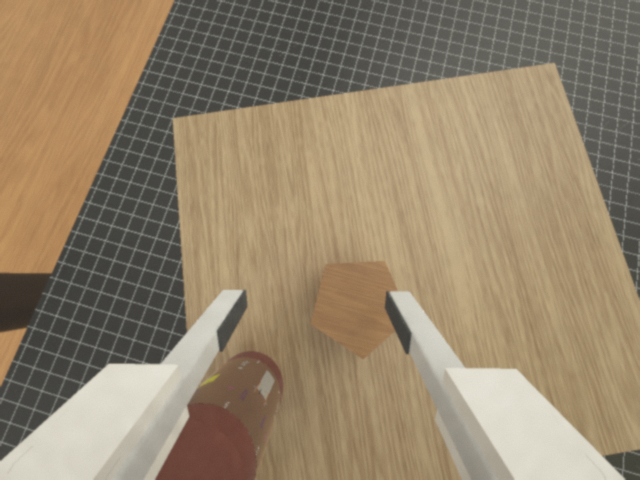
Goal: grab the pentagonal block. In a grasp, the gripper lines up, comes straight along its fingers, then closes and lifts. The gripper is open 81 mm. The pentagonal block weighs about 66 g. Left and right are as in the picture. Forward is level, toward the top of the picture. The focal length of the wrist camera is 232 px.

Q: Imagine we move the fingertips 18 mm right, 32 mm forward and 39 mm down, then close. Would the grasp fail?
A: Yes

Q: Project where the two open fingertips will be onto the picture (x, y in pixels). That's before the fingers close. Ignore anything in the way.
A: [288, 251] and [392, 252]

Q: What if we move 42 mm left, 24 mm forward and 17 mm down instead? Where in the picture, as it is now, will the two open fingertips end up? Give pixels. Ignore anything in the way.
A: [194, 259] and [313, 260]

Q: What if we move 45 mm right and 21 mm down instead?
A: [323, 295] and [444, 296]
